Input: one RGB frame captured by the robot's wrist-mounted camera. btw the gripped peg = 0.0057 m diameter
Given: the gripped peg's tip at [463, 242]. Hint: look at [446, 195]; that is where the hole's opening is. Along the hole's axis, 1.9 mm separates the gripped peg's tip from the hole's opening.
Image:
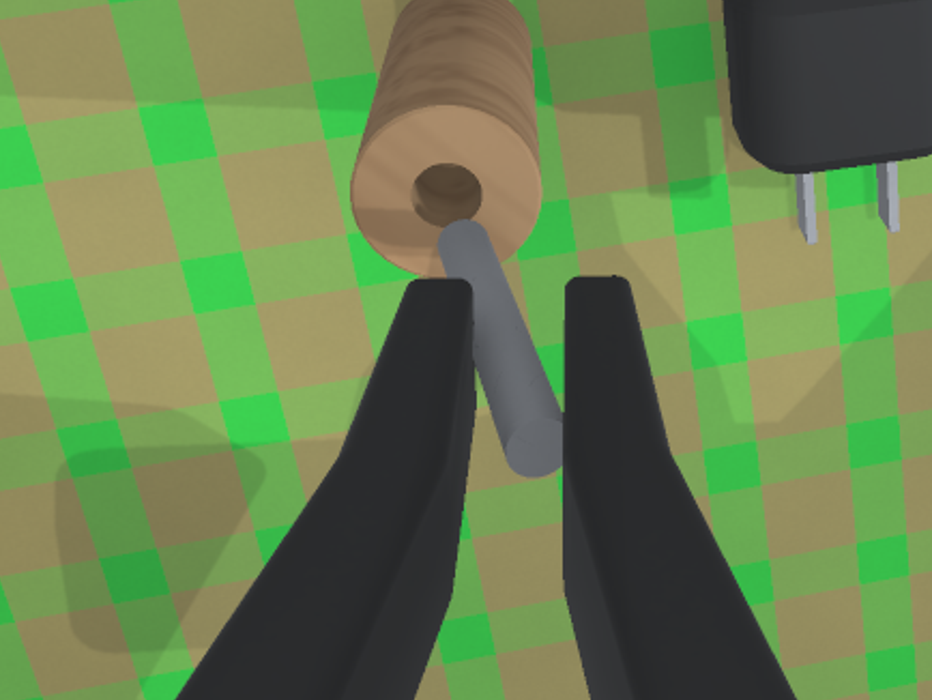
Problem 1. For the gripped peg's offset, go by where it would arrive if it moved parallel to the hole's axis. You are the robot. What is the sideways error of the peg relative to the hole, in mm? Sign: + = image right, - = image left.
+2.2 mm
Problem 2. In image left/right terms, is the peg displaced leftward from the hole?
No
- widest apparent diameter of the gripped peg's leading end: 52 px
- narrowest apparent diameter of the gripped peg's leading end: 45 px
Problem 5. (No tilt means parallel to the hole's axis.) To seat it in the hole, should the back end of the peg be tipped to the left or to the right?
left
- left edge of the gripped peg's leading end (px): [437, 243]
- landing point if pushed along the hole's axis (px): [463, 235]
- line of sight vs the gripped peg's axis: 27 degrees
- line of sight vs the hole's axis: 24 degrees
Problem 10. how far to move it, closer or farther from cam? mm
closer, 4.7 mm
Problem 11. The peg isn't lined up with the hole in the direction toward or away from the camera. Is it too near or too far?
Too far
